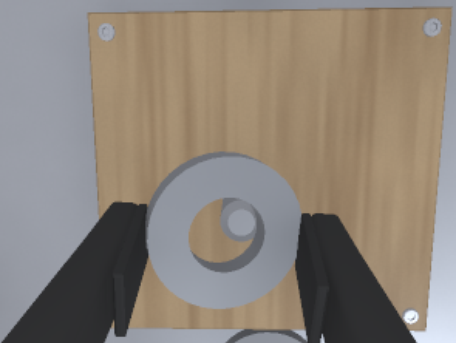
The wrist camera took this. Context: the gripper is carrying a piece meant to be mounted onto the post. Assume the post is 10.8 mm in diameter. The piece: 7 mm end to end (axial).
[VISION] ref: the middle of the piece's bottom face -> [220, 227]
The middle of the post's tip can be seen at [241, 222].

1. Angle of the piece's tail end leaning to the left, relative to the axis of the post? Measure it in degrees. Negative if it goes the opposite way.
-15

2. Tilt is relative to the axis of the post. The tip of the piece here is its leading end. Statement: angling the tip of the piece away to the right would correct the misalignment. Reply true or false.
true

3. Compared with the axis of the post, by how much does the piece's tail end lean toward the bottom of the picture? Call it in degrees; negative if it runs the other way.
4

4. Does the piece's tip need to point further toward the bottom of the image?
Yes

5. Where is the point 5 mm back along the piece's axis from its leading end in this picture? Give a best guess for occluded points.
[225, 233]

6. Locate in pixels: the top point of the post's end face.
[241, 209]

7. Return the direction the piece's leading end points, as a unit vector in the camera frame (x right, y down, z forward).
[-0.22, -0.29, 0.93]

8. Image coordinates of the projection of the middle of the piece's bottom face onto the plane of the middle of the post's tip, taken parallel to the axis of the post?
[221, 222]
